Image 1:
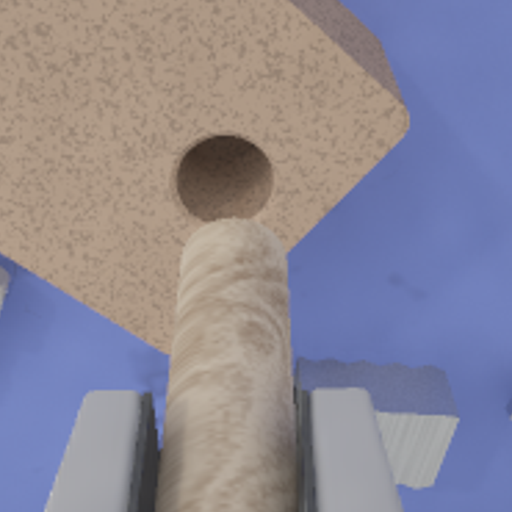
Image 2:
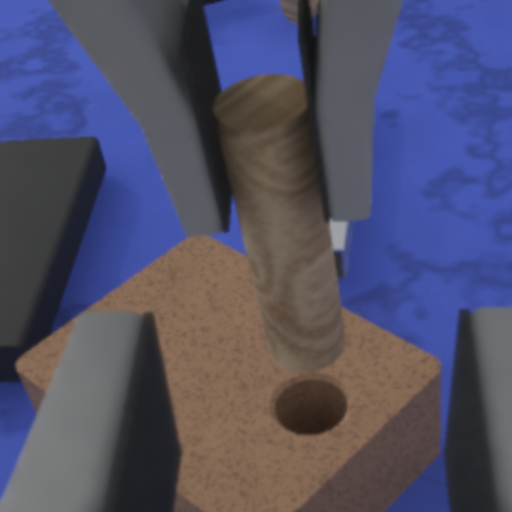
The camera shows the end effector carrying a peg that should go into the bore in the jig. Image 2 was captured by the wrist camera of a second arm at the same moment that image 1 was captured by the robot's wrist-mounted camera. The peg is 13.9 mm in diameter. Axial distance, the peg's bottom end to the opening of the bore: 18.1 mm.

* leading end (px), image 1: [234, 264]
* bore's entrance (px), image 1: [225, 185]
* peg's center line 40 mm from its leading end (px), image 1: [227, 498]
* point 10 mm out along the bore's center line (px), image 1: [225, 220]
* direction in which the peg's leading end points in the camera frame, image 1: [0.03, -0.71, 0.70]
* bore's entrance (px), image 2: [310, 403]
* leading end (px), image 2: [306, 343]
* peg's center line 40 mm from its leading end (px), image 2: [272, 158]
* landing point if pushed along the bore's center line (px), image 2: [315, 410]
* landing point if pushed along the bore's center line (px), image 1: [231, 196]

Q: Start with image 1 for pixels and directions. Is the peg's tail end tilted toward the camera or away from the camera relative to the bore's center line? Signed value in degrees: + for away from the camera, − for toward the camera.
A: 1

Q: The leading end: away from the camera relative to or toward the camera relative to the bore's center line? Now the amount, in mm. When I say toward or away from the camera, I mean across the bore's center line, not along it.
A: away, 1.8 mm

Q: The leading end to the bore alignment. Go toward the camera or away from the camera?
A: toward

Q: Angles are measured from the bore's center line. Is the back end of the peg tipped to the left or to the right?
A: left

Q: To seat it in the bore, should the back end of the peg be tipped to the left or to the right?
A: right
